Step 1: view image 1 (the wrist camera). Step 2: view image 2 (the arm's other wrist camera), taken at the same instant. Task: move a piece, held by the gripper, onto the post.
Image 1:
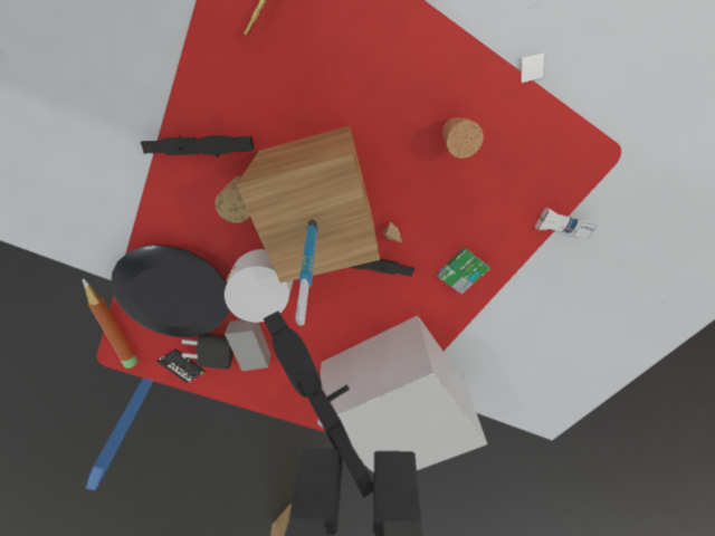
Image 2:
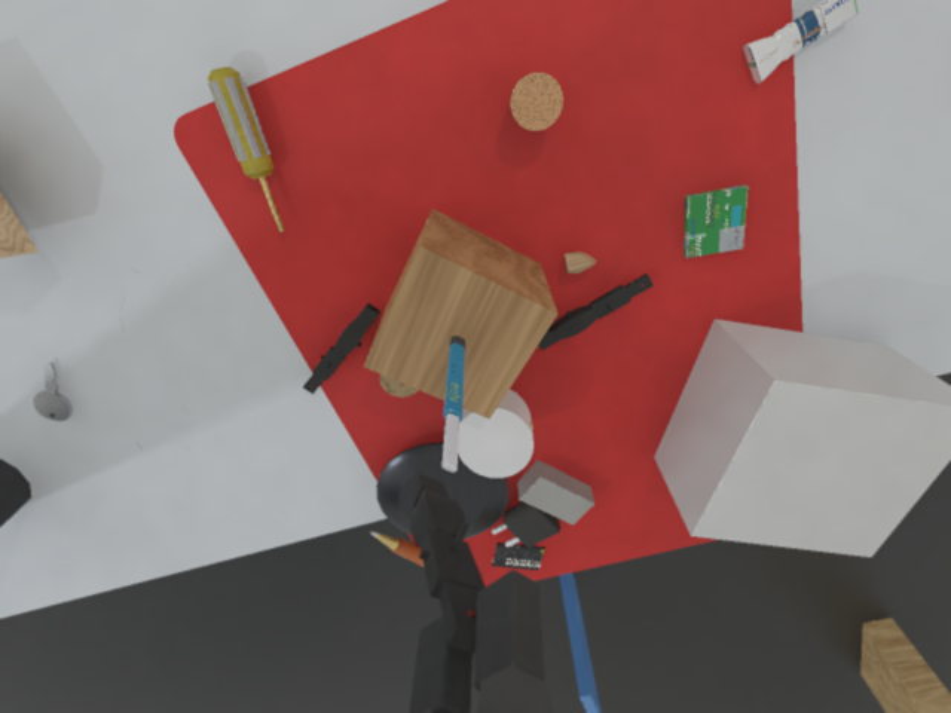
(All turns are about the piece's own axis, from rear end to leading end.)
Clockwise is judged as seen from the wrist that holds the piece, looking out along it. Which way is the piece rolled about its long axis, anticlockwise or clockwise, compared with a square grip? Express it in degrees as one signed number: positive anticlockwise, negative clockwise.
+14
